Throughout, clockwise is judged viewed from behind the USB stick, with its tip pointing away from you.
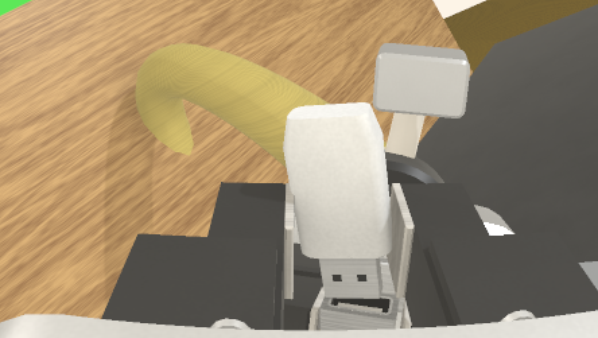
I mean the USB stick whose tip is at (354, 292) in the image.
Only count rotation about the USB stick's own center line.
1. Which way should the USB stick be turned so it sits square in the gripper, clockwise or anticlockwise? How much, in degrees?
15.2° anticlockwise
